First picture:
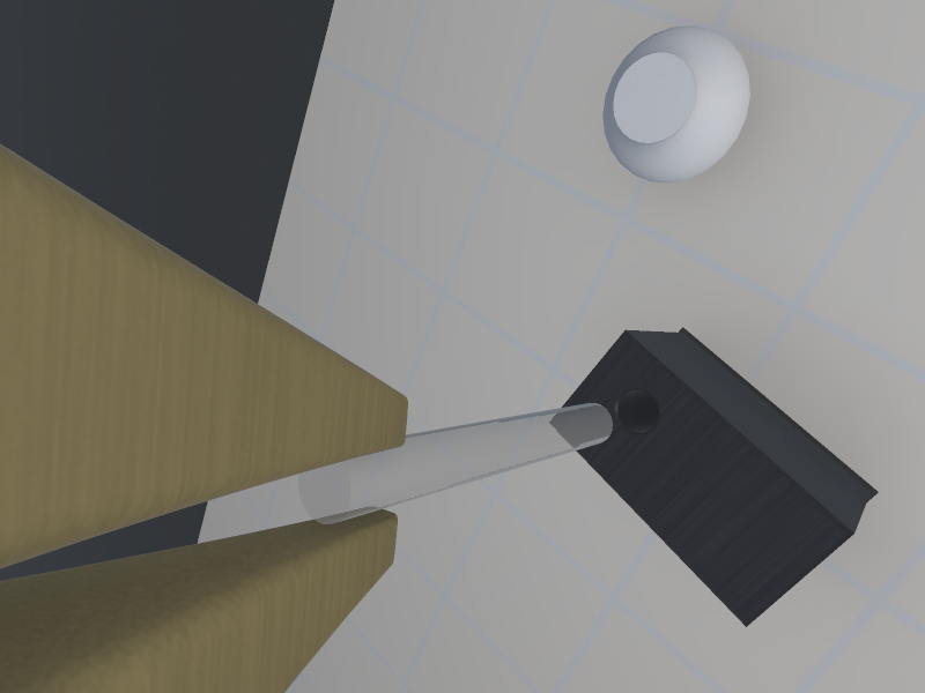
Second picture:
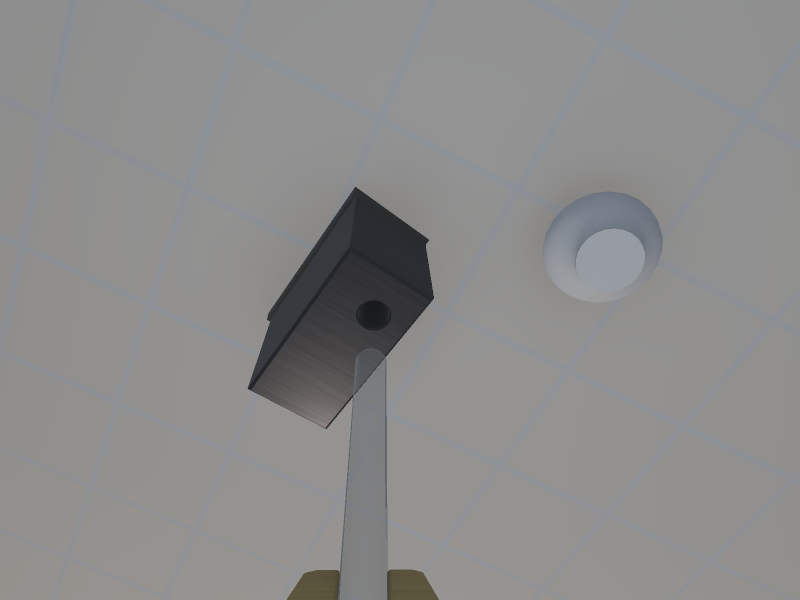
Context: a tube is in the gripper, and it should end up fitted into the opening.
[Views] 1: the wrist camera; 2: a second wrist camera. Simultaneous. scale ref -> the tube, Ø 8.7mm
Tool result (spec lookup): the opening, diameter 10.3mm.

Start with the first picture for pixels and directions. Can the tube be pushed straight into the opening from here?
Yes. It's lined up and straight, so push it straight in.
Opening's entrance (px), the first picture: (637, 411)
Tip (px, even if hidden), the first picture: (594, 423)
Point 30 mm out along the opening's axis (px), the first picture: (585, 423)
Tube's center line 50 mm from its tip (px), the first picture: (461, 454)
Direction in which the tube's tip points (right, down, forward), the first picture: [0.56, 0.00, 0.83]
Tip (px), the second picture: (371, 360)
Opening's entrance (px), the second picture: (373, 315)
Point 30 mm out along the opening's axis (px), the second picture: (372, 369)
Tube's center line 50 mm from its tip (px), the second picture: (366, 494)
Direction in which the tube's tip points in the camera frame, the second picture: [-0.02, -0.47, 0.88]
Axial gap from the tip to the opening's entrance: 0.0255 m
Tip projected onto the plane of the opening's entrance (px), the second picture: (372, 315)
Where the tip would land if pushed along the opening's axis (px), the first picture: (637, 412)
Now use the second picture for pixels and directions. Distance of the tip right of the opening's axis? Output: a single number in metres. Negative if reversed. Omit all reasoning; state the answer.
-0.0003
